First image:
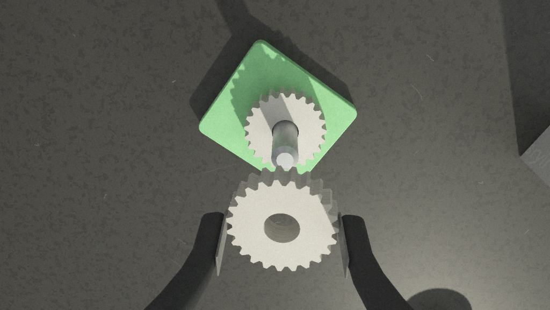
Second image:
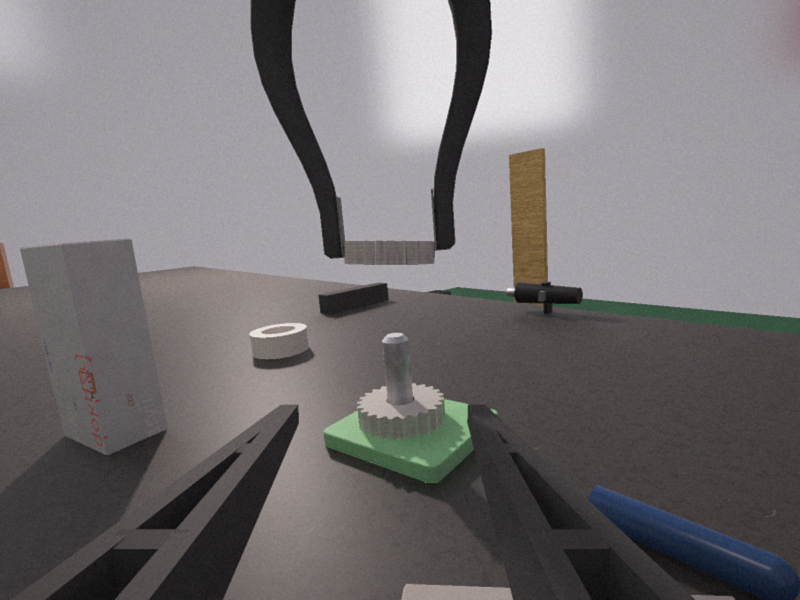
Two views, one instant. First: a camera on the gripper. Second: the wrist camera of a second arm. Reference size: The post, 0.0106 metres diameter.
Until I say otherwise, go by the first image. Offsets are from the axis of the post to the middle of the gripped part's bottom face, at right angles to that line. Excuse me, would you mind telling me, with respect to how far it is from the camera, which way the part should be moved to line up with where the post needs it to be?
Nearer the camera
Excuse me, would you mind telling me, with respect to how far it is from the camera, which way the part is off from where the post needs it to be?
Too far from the camera
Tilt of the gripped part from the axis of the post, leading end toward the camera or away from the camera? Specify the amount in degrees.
Toward, 4°
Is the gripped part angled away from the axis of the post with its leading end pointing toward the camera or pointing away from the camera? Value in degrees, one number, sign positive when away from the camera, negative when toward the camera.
-4
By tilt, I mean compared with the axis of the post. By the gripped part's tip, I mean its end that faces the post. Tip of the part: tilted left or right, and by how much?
Right by 5°
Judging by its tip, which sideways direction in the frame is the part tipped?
Right
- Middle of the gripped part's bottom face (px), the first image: [284, 212]
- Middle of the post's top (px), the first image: [284, 160]
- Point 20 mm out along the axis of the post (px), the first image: [284, 186]
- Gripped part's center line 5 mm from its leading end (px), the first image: [282, 221]
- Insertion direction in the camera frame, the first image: [0.02, -0.43, 0.90]
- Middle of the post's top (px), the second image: [394, 335]
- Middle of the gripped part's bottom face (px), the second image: [389, 263]
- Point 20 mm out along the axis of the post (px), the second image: [390, 285]
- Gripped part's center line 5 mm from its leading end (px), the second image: [389, 250]
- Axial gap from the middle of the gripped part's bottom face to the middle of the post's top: 0.0281 m
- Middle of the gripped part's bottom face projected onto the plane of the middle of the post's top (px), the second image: [395, 331]
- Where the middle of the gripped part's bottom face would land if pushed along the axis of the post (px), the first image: [284, 172]
